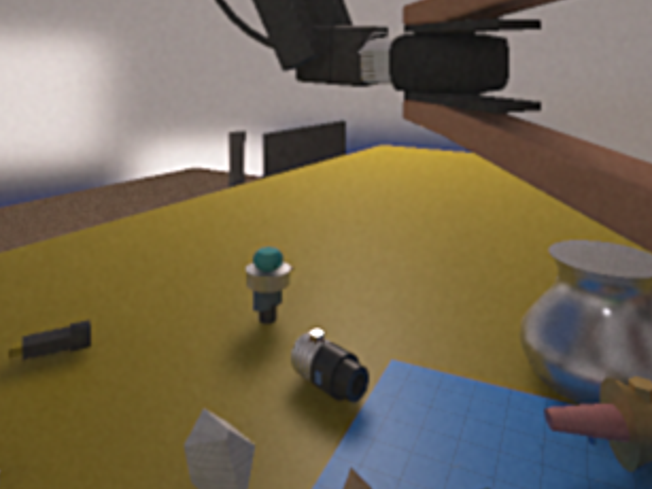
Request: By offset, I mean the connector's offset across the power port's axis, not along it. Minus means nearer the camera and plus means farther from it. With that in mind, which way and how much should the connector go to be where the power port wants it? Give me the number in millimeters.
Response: +5.8 mm

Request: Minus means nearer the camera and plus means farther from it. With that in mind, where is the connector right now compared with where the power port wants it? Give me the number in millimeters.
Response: -5.8 mm

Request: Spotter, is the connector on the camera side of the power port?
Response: Yes

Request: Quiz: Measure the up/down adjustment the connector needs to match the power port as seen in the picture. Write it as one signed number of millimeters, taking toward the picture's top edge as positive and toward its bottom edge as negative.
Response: +1.8 mm

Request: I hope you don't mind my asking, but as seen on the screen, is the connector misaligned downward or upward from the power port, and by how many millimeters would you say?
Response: Downward, 1.8 mm

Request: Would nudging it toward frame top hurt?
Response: No

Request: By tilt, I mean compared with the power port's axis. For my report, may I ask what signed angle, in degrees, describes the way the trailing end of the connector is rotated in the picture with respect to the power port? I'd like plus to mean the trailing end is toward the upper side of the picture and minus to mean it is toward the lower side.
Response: +2°

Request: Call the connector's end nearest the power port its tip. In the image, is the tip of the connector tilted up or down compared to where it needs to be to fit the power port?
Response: down
